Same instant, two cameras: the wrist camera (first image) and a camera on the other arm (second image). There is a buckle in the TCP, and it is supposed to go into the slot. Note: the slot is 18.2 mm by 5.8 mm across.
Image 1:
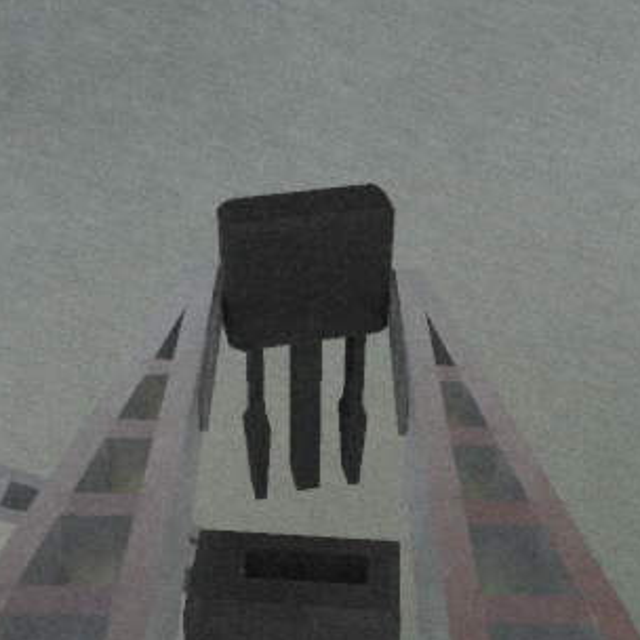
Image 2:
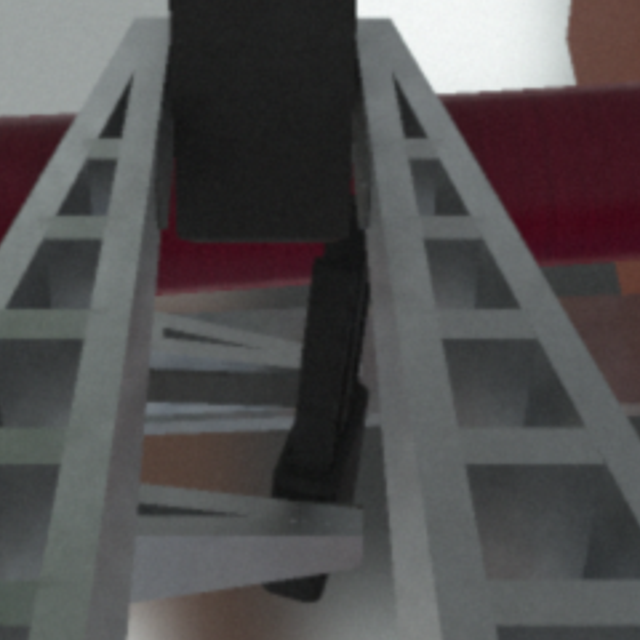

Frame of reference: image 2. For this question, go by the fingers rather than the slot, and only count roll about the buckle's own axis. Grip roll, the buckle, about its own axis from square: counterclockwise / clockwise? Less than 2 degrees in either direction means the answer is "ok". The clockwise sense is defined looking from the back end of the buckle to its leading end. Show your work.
Across its leading end, its midline runs from (329, 226) to (370, 235)
Square in the fingers, that would run from (328, 229) to (370, 233)
So it's rolled about 13° counterclockwise
=> Counterclockwise
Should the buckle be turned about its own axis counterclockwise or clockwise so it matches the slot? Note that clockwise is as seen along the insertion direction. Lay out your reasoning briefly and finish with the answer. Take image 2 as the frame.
Across its leading end, its midline runs from (329, 226) to (370, 235)
Matched to the slot, that would run from (328, 229) to (370, 232)
So it's rolled about 16° counterclockwise
=> Clockwise
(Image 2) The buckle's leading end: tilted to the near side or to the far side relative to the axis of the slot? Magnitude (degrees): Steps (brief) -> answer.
Leading end at (349, 231)
30 mm back along its center line: (322, 437)
If it were straight, that would be at (342, 435)
The difference has a component of 3.0 px to the near side
At about 5.77 px/mm, that's 3.0 / 5.77 = 0.5 mm
Its back end leans asin(0.5 / 30) = 1° that way, so its leading end points to the far side
=> 1 degree to the far side
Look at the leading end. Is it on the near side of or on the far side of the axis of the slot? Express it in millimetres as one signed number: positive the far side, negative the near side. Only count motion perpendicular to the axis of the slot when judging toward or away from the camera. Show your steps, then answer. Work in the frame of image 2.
Image 2: leading end at (349, 231), slot at (268, 163)
Image 1: leading end at (304, 480), slot at (305, 566)
Let g be the gap along the axis, d the offset away from image 2's camera, and s the offset to the right in image 2
s ≈ 9.1 mm
In image 2 it looks 7.5 mm out along the axis: 0.85 g - 0.53 d + 0.02 s = 7.5
In image 1 it looks -0.5 mm across the axis (right is positive): 1.0 d = -0.5
Solving: g = 8.3 mm, d = -0.5 mm
=> -0.5
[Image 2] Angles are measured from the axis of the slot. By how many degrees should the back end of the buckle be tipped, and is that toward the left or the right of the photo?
5°, toward the right.
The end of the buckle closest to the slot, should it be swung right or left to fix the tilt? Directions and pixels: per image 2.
It should be swung left.
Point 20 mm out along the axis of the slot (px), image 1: (309, 458)
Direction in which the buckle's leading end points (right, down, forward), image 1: [-0.01, 0.80, 0.61]
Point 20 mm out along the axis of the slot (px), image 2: (268, 310)
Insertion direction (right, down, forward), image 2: [0.00, -0.88, -0.48]
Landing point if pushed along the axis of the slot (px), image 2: (352, 168)
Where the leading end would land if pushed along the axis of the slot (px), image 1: (303, 522)
